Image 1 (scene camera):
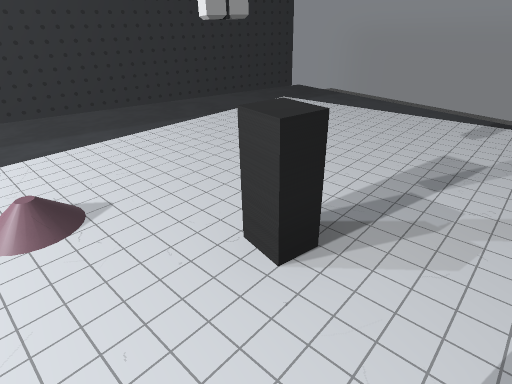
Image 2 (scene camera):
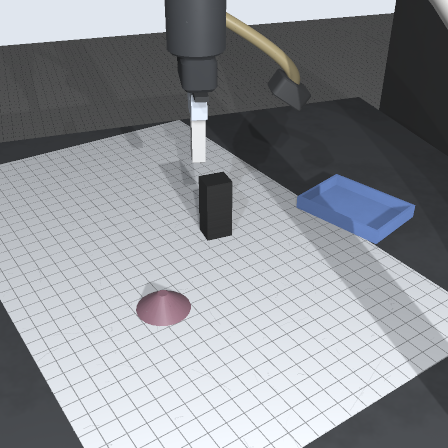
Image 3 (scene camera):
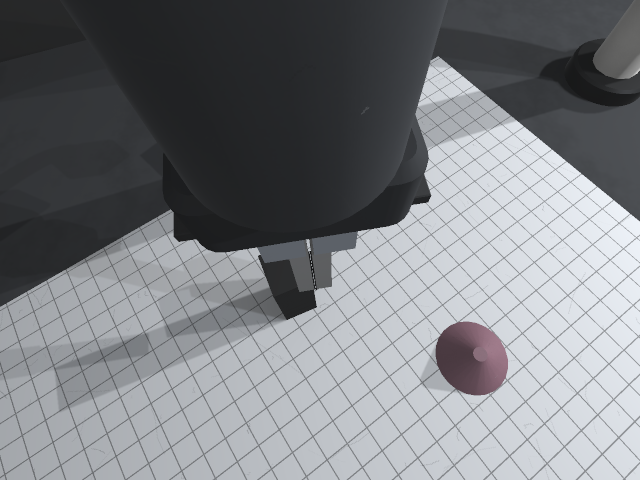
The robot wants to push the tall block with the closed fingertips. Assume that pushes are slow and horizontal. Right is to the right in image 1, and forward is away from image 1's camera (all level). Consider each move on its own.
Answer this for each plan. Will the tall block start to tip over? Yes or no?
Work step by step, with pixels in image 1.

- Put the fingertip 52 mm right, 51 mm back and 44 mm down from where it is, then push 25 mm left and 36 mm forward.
Center of mass: (280, 181)
Path: (351, 138) to (281, 117)
The push is 76 mm up, and the edge of the base is 17 mm past the center of mass.
Tipping takes table friction over about 0.2, and most tables have more.
Answer: Yes

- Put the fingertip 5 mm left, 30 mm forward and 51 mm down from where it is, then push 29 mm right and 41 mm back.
Center of mass: (280, 181)
Path: (226, 112) to (274, 129)
The push is 69 mm up, and the edge of the base is 17 mm past the center of mass.
Tipping takes table friction over about 0.2, and most tables have more.
Answer: Yes
